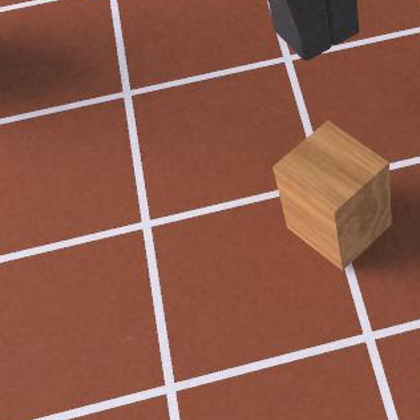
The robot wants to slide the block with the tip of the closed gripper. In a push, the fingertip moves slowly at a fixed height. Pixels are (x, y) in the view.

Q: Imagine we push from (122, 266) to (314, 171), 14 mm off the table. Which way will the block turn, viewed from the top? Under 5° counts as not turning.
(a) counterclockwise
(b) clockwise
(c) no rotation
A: b
